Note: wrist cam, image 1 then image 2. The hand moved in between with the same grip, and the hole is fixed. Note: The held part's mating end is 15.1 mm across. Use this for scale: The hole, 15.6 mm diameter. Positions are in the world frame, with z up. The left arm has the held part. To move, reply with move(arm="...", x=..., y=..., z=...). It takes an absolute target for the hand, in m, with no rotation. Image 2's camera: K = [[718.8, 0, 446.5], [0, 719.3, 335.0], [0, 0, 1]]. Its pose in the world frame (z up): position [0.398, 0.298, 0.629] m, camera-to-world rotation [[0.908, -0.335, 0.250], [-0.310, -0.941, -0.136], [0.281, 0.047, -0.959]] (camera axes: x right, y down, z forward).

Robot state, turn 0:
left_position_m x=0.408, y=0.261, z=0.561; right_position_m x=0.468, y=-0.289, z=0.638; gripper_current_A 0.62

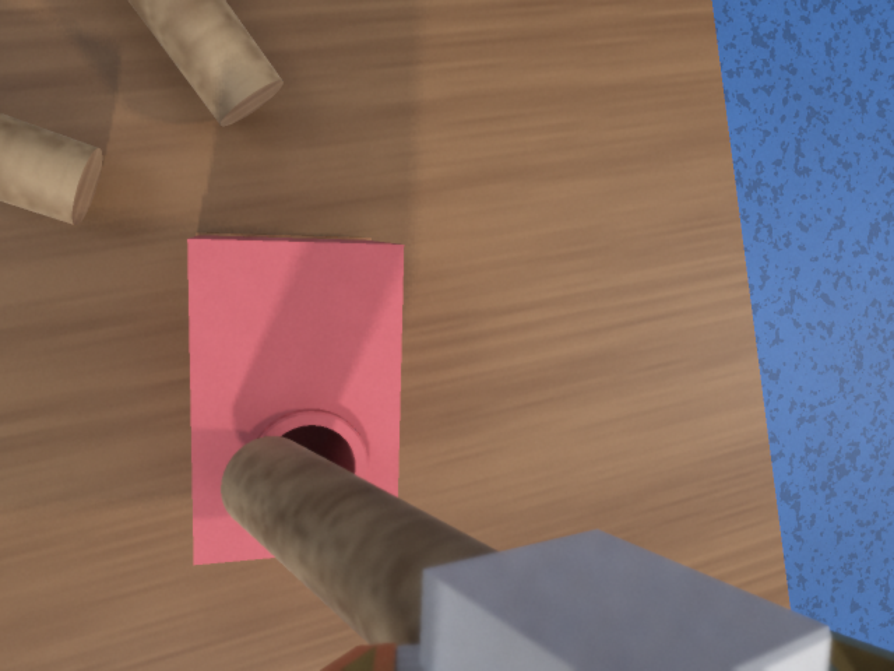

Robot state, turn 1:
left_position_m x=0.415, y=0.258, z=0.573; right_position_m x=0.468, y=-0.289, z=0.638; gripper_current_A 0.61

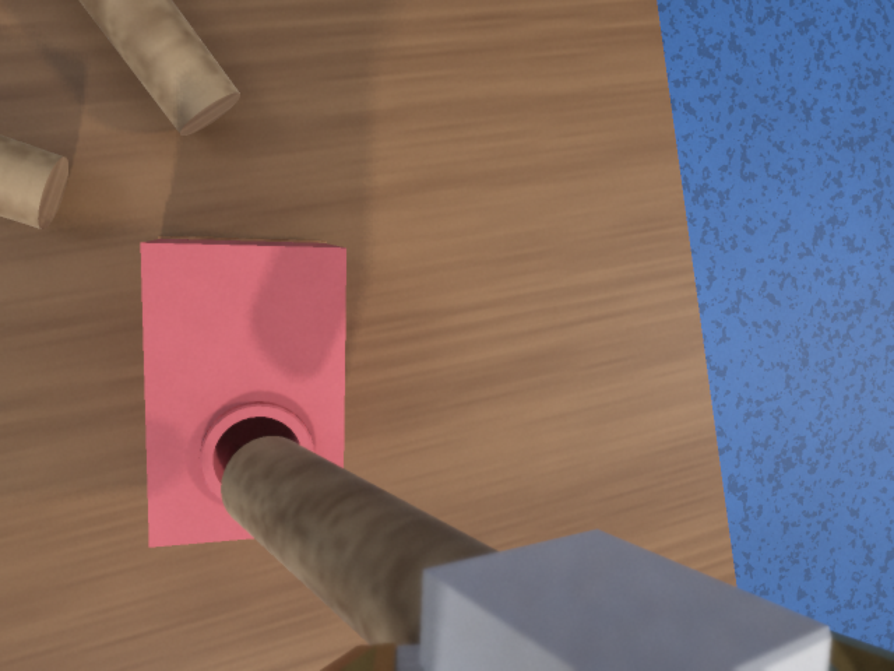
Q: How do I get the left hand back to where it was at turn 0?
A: move(arm="left", x=0.408, y=0.261, z=0.561)

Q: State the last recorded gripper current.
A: 0.61 A

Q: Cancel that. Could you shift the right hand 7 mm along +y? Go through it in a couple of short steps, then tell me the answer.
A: Now at x=0.468, y=-0.289, z=0.638
Move by x=0.000, y=0.007, z=0.000
x: 0.468 + 0.000 = 0.468
y: -0.289 + 0.007 = -0.282
z: 0.638 + 0.000 = 0.638
So: move(arm="right", x=0.468, y=-0.282, z=0.638)
